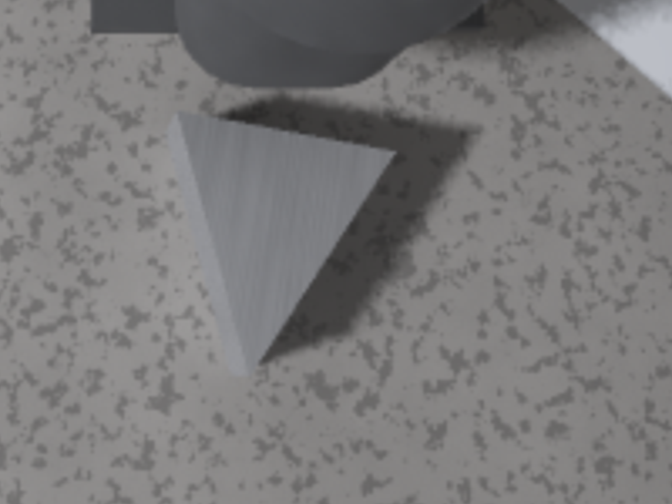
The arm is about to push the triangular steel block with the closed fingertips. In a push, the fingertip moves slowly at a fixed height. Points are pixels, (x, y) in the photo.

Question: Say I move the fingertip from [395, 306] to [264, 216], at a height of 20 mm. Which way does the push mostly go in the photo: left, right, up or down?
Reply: left

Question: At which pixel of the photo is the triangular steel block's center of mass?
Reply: [263, 217]

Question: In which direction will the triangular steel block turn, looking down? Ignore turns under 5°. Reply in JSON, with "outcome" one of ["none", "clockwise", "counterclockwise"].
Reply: {"outcome": "none"}
